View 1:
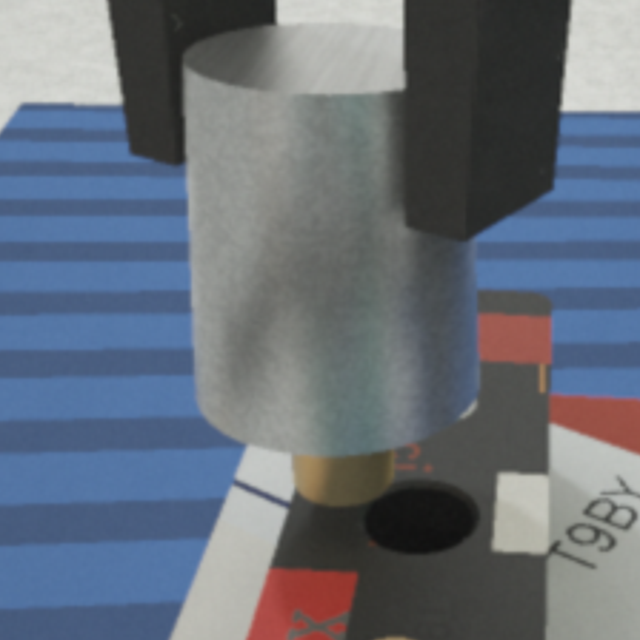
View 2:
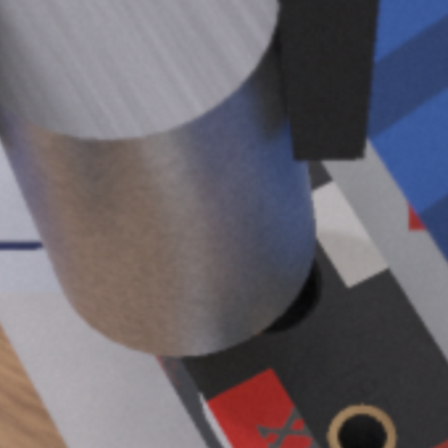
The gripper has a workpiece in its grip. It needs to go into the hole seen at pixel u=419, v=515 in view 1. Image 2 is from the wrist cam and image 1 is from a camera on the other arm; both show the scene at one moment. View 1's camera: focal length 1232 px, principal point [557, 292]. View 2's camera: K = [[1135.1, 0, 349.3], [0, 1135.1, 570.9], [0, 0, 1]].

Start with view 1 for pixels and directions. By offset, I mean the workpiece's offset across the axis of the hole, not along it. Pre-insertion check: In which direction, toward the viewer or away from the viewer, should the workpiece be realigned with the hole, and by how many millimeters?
Toward the viewer, 3.4 mm

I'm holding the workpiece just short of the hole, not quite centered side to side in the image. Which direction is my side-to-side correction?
Rightward.

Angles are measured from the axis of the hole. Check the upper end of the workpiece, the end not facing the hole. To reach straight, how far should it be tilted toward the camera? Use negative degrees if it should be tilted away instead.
2°

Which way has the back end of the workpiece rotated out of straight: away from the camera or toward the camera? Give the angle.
Away from the camera, 2°
